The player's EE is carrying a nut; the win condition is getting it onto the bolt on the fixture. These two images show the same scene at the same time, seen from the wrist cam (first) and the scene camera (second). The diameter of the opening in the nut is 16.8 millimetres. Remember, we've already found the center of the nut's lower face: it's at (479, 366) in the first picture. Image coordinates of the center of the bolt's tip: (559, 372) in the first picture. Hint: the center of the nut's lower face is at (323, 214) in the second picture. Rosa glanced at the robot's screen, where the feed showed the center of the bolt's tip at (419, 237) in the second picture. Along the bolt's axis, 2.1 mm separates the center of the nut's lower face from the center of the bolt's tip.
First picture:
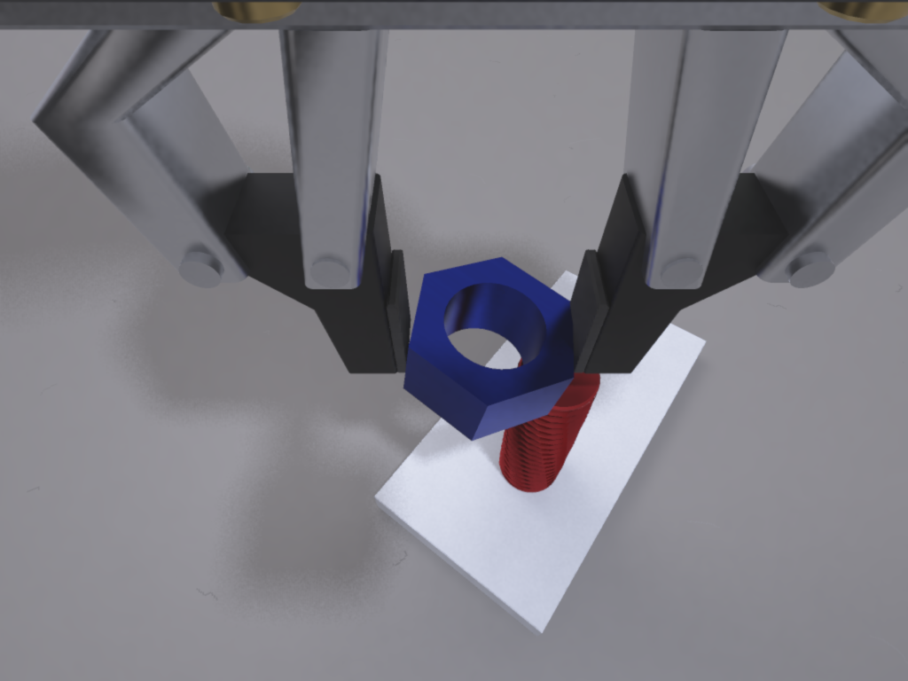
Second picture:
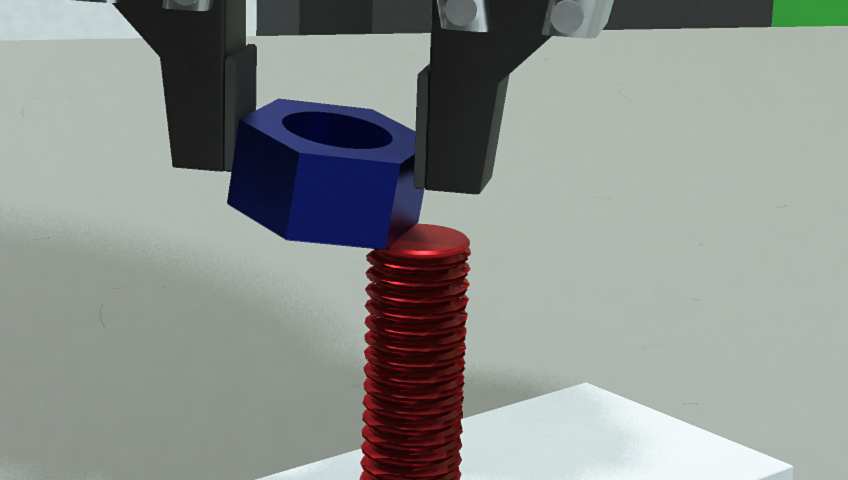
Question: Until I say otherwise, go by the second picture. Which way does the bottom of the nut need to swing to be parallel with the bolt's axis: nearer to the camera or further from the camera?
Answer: nearer
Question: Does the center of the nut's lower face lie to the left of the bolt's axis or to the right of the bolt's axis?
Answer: left
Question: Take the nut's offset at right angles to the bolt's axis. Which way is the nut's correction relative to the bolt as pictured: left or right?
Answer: Right
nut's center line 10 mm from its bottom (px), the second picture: (333, 152)
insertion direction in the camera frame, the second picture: [-0.04, 0.96, 0.28]
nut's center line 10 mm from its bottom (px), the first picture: (491, 335)
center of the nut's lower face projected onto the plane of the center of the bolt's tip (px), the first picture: (479, 372)
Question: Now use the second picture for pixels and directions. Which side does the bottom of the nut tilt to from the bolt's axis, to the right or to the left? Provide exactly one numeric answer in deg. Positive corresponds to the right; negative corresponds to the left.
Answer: -8
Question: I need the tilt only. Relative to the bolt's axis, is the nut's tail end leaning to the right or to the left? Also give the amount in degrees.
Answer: 8° right
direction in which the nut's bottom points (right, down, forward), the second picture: [-0.17, 0.93, 0.34]
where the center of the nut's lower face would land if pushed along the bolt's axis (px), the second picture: (323, 228)
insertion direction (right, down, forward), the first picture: [0.00, 0.58, 0.82]
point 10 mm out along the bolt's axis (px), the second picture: (421, 172)
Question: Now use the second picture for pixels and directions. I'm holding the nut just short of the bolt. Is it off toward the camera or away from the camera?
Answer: It's off away from the camera.
